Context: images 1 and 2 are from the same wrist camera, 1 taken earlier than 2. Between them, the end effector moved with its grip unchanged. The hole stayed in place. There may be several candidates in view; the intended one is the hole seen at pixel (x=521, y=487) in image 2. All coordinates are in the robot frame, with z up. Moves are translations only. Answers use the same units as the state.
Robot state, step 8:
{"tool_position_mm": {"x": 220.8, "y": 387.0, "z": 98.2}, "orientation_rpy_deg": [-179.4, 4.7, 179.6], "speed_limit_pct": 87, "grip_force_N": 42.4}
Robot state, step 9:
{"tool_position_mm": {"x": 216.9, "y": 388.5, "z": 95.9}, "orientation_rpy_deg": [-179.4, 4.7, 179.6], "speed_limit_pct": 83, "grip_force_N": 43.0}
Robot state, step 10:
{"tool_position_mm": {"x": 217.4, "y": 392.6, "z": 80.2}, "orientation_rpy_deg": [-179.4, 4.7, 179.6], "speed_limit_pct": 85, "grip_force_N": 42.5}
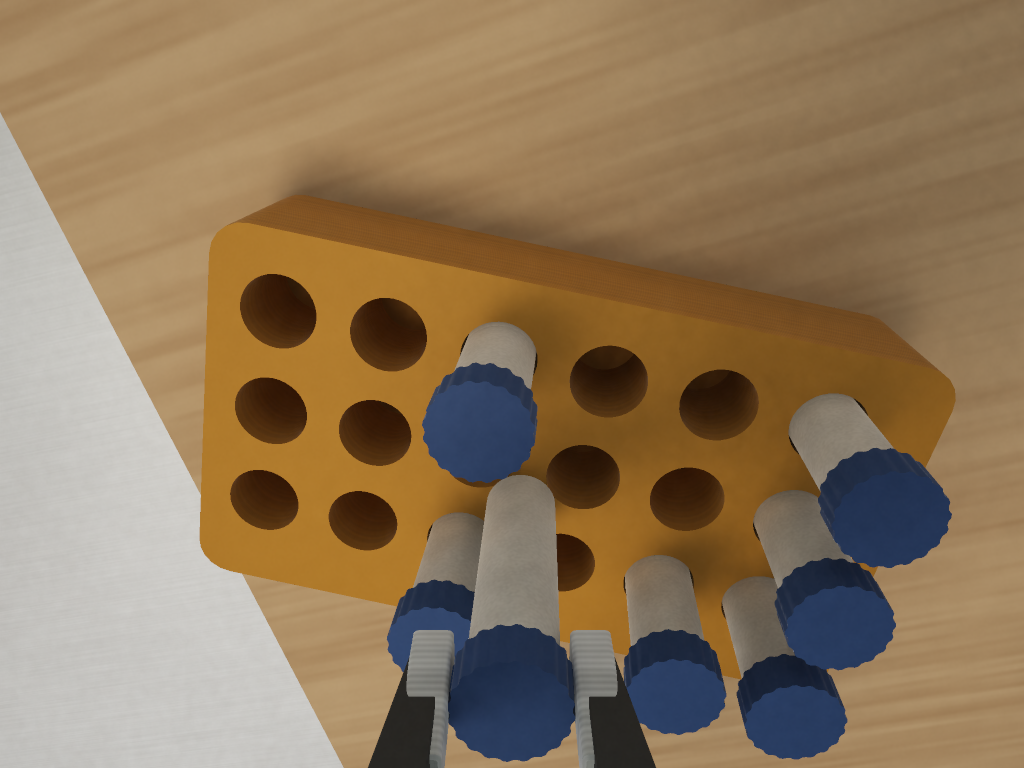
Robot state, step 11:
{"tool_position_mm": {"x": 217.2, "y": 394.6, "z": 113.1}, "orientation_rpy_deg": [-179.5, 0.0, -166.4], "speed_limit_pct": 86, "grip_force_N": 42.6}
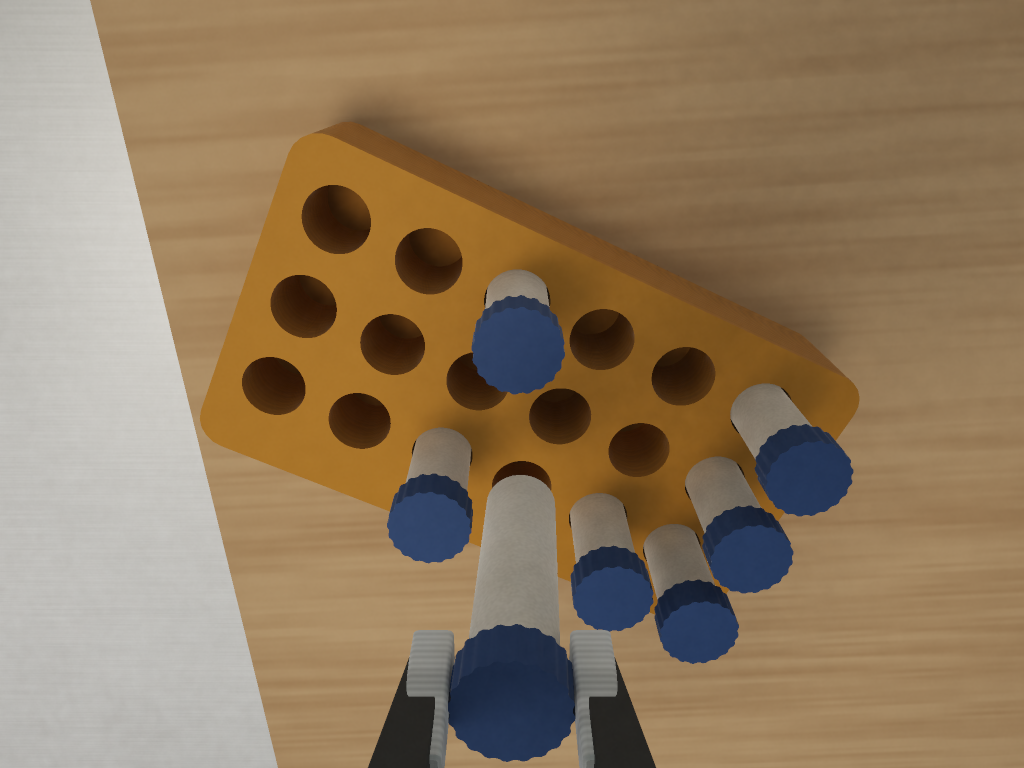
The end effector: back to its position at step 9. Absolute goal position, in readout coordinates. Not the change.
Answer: {"x": 216.9, "y": 388.5, "z": 95.9}

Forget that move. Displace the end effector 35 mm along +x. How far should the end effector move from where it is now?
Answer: {"x": 35.0, "y": 0.0, "z": 0.0}

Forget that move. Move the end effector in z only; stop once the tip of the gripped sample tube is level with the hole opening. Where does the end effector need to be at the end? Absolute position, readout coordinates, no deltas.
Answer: {"x": 217.2, "y": 394.6, "z": 78.8}
